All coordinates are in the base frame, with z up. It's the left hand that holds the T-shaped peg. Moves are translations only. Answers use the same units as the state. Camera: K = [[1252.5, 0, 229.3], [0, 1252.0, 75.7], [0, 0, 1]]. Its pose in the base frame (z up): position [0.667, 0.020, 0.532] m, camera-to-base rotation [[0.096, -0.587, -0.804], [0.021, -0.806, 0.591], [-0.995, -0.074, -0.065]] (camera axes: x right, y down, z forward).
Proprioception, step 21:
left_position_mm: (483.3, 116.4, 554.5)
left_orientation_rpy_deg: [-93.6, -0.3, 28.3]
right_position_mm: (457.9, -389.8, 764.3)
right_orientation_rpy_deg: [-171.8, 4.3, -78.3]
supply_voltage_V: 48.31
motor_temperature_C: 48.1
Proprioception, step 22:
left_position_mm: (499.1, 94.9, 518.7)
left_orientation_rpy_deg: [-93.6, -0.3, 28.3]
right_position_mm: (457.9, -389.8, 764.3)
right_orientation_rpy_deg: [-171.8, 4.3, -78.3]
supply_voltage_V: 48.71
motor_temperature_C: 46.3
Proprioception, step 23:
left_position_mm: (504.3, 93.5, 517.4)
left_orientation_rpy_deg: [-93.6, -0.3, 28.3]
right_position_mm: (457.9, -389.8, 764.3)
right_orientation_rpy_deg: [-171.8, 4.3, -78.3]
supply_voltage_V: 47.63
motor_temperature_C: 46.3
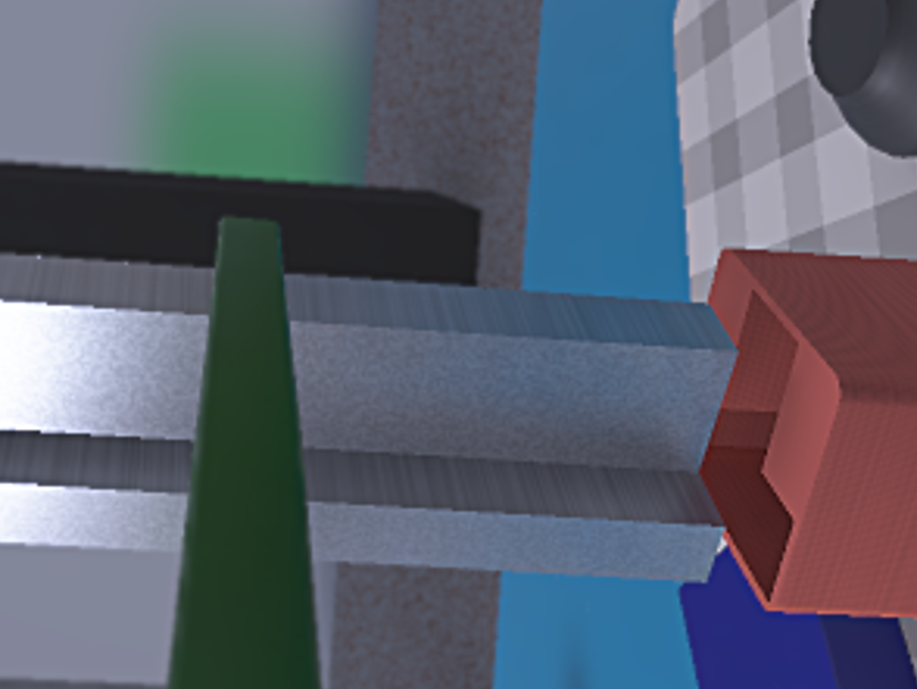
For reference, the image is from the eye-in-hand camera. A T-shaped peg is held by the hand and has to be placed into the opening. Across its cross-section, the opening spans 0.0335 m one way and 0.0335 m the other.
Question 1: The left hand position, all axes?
(504.3, 93.5, 517.4)

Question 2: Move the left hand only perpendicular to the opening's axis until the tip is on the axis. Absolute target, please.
(501.5, 94.6, 517.4)

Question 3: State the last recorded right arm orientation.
[-171.8, 4.3, -78.3]
